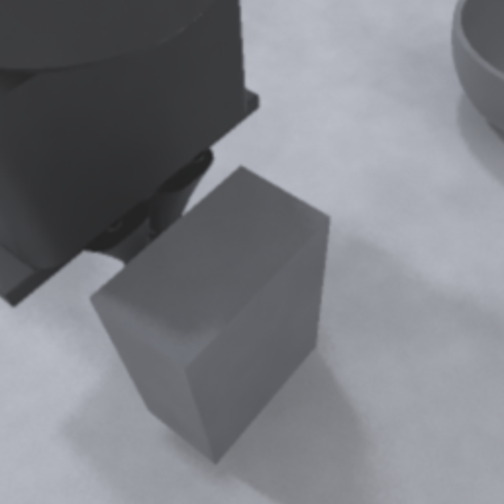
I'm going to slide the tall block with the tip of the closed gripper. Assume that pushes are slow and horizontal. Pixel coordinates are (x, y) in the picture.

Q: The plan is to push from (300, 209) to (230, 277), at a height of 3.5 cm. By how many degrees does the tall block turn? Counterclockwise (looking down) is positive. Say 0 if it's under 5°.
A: 19
